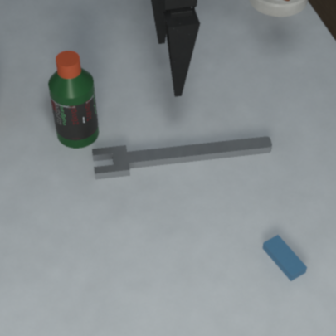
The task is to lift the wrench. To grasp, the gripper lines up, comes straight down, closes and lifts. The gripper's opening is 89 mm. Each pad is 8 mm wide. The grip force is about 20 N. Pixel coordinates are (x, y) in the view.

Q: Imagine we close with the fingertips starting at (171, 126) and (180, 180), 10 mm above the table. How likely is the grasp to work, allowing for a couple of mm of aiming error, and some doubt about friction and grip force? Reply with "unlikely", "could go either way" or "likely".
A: could go either way
